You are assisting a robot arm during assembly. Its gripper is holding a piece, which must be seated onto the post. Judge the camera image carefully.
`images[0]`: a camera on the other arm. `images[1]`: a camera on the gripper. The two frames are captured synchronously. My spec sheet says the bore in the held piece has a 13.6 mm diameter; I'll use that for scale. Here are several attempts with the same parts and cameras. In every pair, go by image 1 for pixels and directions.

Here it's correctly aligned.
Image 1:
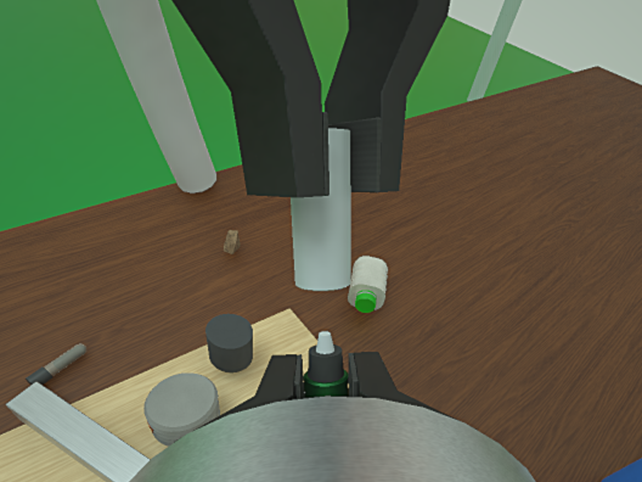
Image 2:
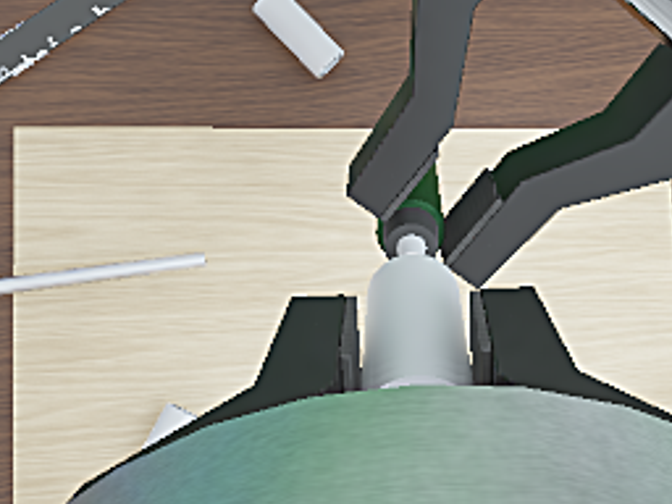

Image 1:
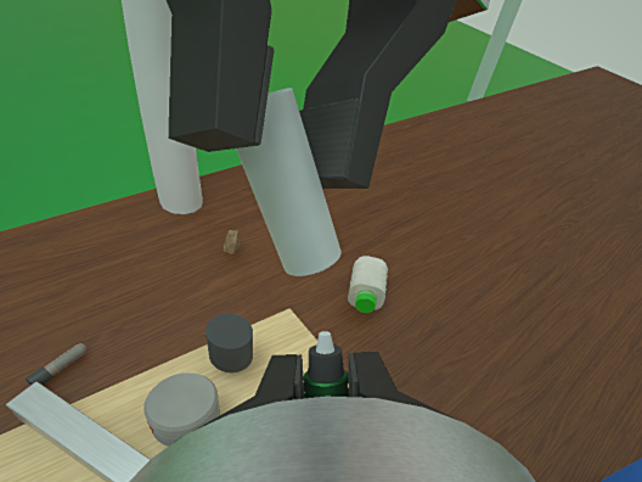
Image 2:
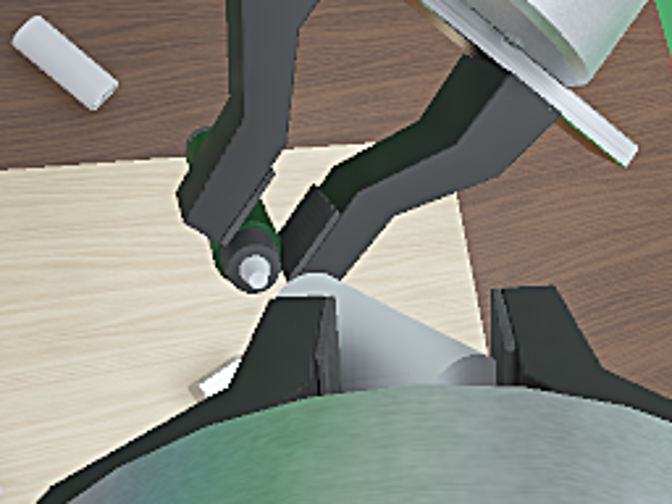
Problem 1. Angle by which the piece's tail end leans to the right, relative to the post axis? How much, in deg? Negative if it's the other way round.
-15.5
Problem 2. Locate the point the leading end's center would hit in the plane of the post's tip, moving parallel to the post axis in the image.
(315, 339)

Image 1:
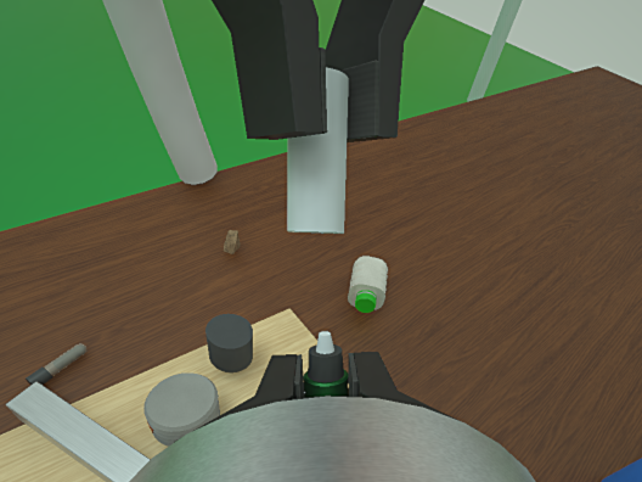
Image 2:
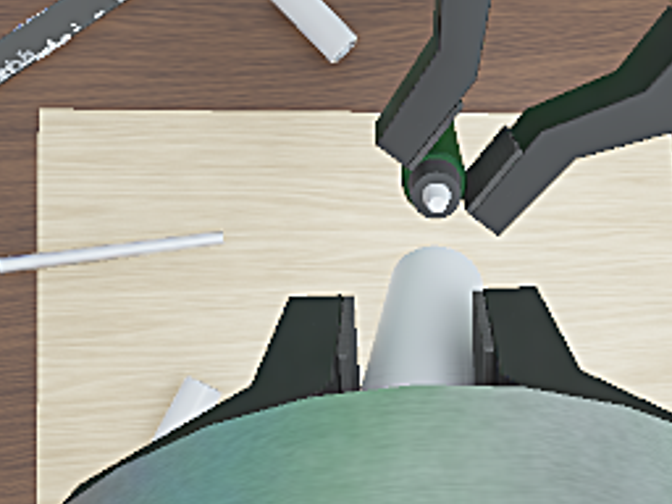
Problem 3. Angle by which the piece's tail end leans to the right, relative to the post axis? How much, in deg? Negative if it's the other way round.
2.9
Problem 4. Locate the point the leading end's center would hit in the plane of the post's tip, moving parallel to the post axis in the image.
(319, 328)

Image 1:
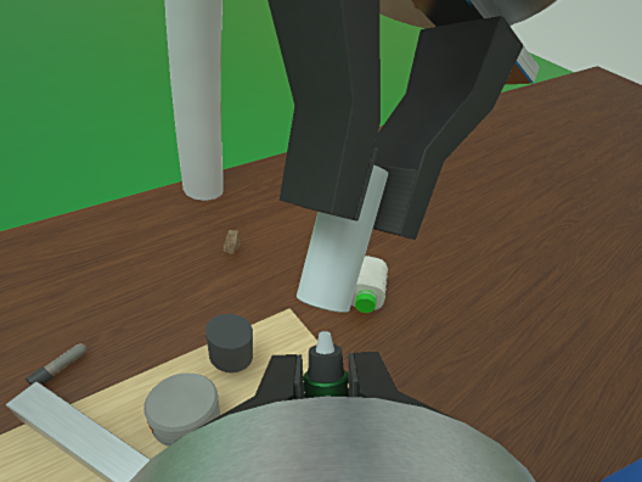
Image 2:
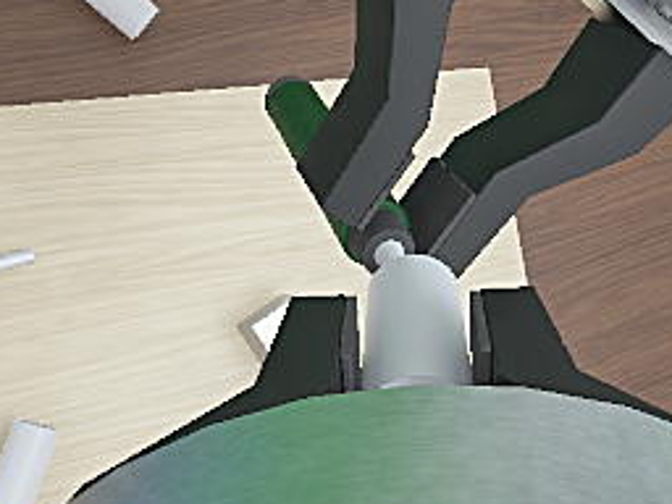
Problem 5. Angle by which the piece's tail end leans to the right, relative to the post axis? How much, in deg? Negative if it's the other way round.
16.7
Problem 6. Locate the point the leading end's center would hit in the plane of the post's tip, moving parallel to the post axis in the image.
(323, 333)
